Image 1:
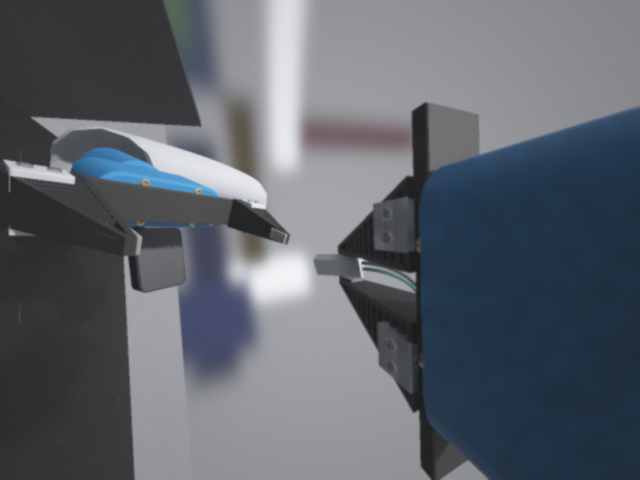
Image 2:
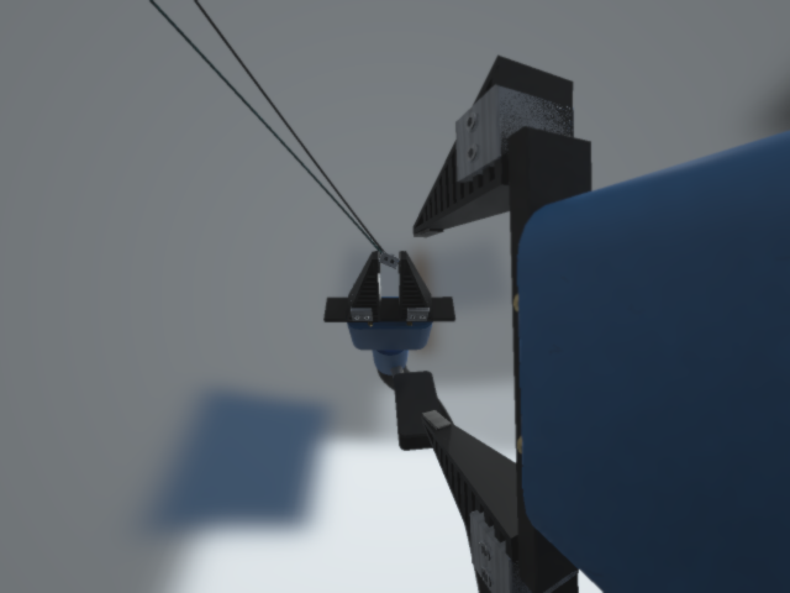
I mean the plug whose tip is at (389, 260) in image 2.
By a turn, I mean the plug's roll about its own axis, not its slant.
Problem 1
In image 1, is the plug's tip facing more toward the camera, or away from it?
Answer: Away
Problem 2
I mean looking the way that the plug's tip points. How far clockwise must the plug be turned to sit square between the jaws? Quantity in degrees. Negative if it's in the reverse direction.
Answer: 24
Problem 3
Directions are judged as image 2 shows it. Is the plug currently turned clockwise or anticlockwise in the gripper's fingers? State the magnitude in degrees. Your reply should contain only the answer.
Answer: Clockwise, 24 deg
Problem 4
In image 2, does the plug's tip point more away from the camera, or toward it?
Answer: Toward
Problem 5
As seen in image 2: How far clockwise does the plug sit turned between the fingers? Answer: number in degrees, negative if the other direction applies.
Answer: 24
